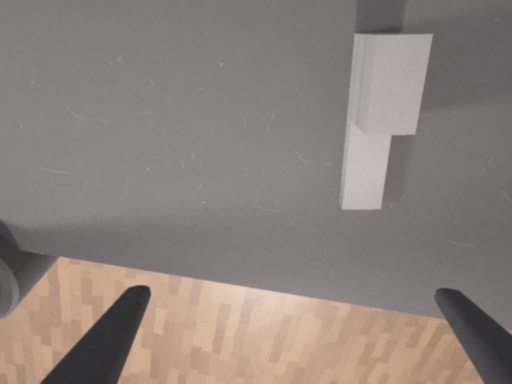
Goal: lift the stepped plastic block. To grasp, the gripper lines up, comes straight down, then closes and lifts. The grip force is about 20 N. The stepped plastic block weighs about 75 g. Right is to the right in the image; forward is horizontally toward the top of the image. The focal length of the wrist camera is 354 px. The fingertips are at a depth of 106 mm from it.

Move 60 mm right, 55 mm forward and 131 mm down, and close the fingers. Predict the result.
It's held firmly, and lifts cleanly.

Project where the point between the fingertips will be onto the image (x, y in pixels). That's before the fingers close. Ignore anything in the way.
(383, 59)

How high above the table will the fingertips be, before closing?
24 mm
